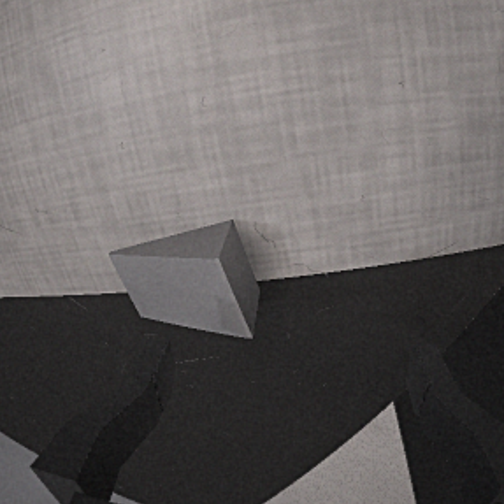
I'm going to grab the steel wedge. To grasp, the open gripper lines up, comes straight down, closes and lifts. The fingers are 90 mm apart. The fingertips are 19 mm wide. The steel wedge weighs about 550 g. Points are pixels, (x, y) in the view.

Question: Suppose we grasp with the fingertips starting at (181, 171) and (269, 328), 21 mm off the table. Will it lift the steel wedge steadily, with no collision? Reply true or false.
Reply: true
